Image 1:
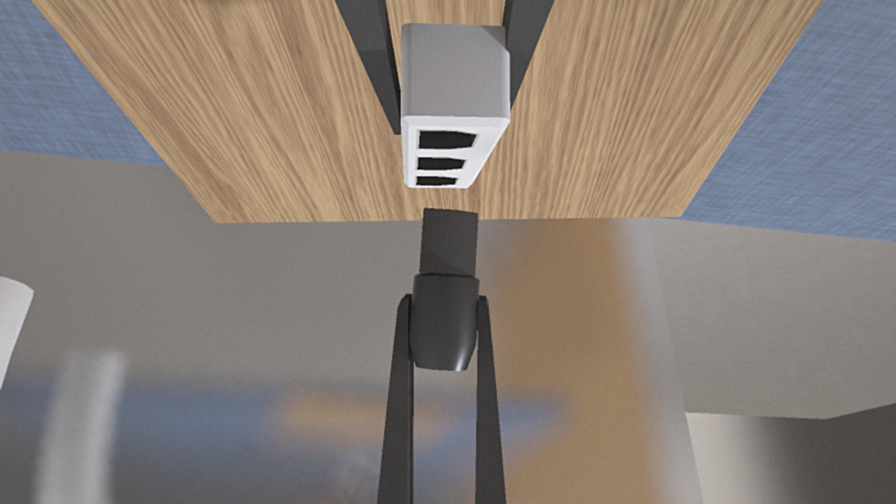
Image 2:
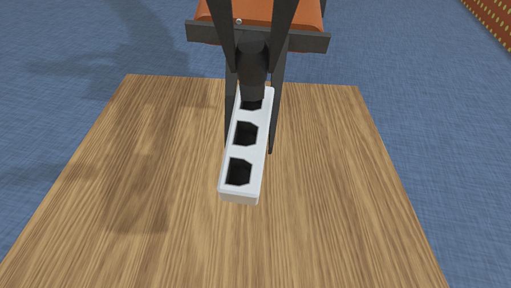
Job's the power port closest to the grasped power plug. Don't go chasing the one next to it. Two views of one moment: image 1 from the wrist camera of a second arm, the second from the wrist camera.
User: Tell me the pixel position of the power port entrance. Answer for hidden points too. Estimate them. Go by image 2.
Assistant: (251, 99)

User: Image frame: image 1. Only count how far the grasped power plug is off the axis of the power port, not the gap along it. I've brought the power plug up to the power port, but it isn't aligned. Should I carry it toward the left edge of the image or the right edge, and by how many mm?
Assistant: The left edge, 1 mm

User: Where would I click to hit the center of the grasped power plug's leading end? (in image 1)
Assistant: (450, 215)

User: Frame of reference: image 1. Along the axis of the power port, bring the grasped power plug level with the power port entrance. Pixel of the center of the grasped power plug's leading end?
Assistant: (450, 145)

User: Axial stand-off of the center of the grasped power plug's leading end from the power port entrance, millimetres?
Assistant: 17 mm

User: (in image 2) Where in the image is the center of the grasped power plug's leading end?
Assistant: (253, 90)

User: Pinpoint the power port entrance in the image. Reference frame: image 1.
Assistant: (446, 140)

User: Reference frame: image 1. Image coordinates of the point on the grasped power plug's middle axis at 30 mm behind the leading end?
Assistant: (442, 337)

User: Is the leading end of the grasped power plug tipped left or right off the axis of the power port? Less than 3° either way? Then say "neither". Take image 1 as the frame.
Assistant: right

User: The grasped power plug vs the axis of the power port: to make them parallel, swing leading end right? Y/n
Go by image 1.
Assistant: no

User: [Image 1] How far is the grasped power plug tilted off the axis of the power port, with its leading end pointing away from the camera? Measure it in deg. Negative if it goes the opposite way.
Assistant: 3

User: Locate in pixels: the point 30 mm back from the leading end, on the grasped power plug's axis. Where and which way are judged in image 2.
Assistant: (251, 52)

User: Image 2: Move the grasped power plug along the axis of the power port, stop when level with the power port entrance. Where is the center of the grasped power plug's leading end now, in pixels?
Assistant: (252, 105)

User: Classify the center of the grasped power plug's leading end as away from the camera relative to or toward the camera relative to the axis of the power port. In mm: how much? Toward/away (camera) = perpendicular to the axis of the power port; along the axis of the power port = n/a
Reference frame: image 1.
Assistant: away, 5 mm

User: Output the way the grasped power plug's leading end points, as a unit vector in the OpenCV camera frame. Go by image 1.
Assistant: [0.06, -0.99, 0.11]

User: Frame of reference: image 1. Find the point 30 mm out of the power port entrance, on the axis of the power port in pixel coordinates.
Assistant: (447, 265)

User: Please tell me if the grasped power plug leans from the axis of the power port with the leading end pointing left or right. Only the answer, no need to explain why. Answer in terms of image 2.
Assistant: right
